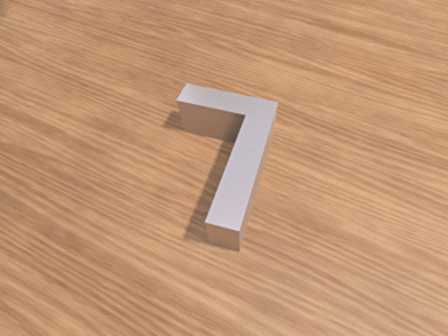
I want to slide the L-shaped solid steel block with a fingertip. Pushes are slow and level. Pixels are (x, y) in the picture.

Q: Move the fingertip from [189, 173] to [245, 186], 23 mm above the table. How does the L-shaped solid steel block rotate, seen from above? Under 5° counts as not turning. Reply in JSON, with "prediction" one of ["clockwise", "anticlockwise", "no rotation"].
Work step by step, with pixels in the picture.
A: In the picture, it goes mostly right.
The center of mass is at [235, 148]. Projected to the push's height, it's at [235, 141].
The push's line passes below the center of mass.
Pushing right, below the center of mass, turns it counterclockwise.
Answer: {"prediction": "anticlockwise"}
